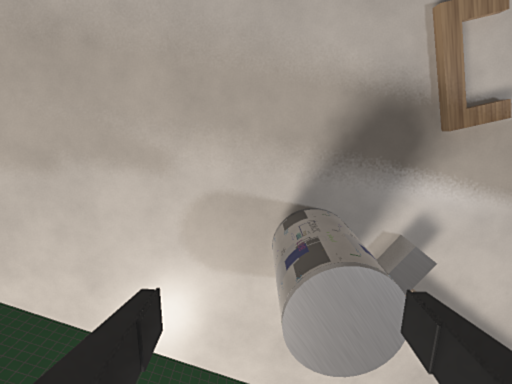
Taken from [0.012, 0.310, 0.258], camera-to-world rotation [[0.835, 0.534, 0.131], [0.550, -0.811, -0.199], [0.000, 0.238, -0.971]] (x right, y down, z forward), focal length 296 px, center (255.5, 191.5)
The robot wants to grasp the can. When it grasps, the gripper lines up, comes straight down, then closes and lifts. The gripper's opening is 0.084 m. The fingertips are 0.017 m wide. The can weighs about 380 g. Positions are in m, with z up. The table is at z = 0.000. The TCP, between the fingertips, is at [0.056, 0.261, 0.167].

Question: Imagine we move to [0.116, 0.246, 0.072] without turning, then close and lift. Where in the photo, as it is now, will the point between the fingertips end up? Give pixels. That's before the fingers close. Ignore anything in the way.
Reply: [330, 282]

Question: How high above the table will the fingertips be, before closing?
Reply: 0.072 m

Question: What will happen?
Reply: It's held firmly, and lifts cleanly.
